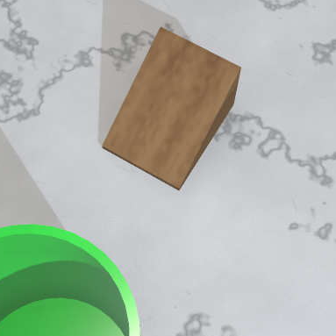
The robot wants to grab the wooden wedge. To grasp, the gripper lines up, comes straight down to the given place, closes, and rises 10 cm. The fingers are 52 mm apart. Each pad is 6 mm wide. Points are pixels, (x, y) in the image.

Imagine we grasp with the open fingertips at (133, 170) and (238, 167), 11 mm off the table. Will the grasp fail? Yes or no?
Yes
